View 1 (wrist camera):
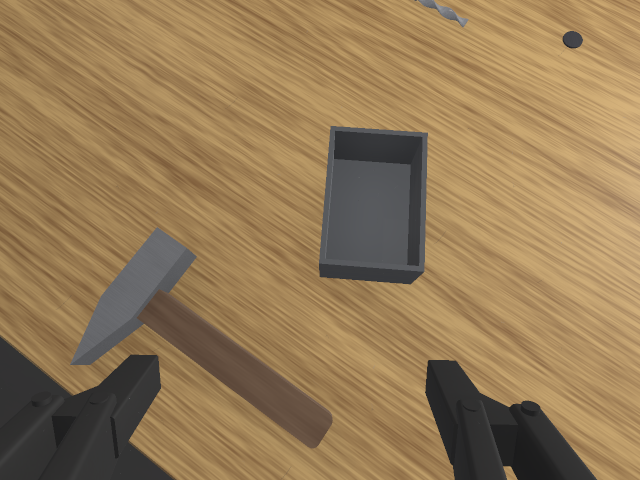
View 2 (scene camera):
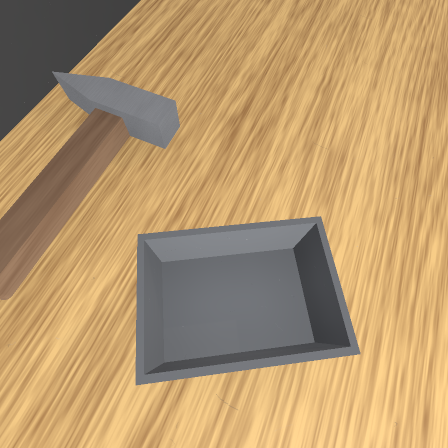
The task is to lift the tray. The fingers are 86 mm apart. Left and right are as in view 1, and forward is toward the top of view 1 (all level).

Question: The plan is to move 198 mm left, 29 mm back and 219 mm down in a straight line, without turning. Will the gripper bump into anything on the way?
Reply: No
